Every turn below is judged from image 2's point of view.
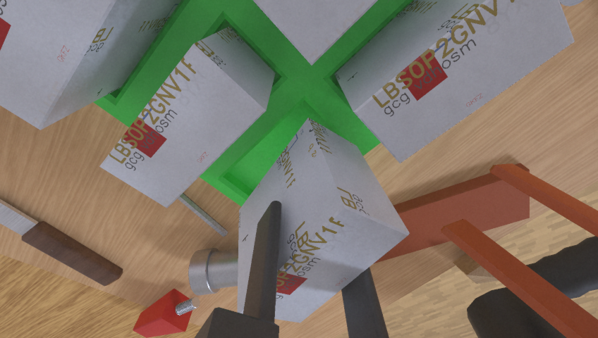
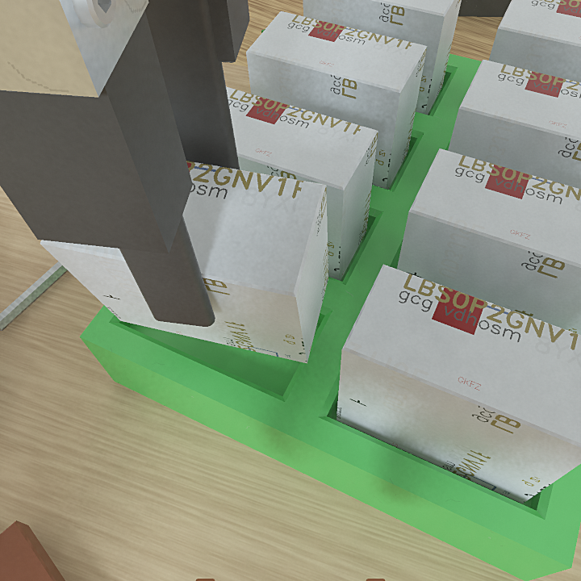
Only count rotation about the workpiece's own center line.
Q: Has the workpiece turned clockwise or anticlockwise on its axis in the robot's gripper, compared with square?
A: Clockwise
